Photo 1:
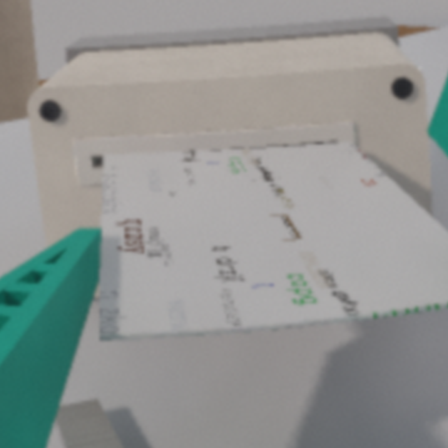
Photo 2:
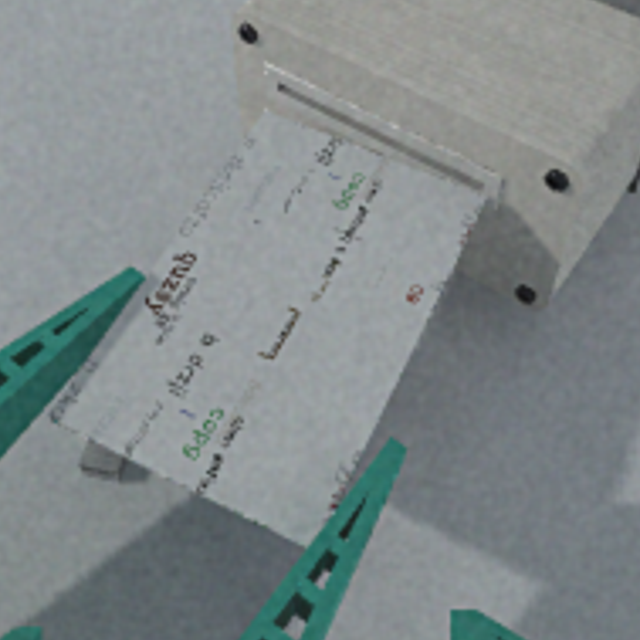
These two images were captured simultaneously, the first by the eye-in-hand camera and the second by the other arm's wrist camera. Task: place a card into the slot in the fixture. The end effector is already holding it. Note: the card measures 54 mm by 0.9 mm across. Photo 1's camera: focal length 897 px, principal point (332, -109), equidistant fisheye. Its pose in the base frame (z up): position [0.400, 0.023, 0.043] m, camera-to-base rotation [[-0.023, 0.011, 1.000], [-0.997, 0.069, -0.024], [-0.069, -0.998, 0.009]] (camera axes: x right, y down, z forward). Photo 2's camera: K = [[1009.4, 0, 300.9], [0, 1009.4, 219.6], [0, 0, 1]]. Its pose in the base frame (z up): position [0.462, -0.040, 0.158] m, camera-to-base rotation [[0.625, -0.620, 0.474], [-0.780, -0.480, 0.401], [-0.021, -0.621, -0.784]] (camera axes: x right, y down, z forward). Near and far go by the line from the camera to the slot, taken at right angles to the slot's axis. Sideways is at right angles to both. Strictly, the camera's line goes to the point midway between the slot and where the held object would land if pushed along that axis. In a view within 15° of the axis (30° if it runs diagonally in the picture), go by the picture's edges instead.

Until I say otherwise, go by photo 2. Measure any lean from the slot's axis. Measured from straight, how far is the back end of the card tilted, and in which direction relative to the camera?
4°, toward the camera
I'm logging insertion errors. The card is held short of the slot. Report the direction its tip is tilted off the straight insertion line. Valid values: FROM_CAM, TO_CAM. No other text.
FROM_CAM
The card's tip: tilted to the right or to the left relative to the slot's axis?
left
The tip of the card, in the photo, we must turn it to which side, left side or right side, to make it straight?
right
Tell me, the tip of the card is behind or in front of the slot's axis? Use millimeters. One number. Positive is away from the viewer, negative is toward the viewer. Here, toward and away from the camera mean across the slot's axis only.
-4.3
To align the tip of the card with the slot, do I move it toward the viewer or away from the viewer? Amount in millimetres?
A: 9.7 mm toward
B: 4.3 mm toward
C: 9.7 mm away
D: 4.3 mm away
D
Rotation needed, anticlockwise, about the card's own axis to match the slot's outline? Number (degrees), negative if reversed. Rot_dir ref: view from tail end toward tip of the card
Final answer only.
+3
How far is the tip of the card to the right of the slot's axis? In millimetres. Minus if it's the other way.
+2.3
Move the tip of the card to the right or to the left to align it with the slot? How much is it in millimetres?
left, 2.3 mm
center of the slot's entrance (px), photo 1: (213, 156)
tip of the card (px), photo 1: (229, 151)
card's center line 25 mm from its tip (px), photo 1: (245, 184)
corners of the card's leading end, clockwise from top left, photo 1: (109, 154), (344, 141), (344, 145), (110, 158)
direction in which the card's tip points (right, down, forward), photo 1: [-0.24, 0.02, 0.97]
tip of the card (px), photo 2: (373, 153)
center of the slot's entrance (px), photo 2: (375, 135)
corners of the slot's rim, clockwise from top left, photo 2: (277, 82), (484, 183), (482, 192), (278, 91)
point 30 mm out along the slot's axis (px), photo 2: (299, 219)
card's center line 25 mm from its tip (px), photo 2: (324, 233)
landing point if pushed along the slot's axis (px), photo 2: (390, 133)
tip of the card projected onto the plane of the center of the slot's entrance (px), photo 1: (230, 142)
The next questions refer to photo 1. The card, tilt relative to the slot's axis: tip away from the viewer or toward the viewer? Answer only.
away
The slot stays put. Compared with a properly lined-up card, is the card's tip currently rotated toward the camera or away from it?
The tip is rotated 2° away from the camera.
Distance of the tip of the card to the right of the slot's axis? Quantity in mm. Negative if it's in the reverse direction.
+3.1
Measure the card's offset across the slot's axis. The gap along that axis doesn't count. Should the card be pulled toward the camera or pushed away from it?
pushed
